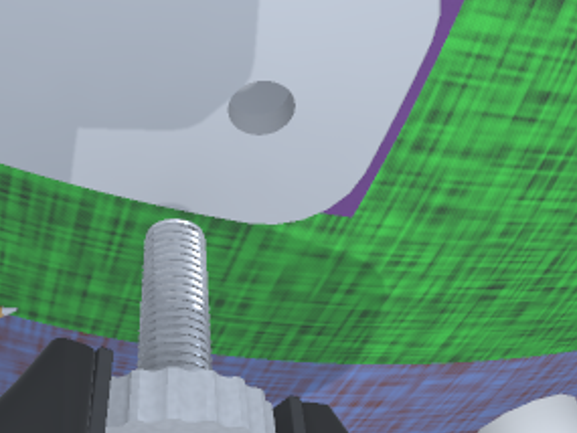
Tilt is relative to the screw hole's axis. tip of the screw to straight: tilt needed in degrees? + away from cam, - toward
-2.3°
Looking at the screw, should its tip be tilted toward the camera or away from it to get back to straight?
toward
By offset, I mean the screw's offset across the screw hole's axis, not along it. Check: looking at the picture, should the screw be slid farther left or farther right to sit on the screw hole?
Farther right
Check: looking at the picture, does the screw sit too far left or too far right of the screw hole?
Too far left
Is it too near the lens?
No
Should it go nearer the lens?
Yes
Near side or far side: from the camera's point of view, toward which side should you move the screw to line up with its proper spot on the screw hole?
Near side
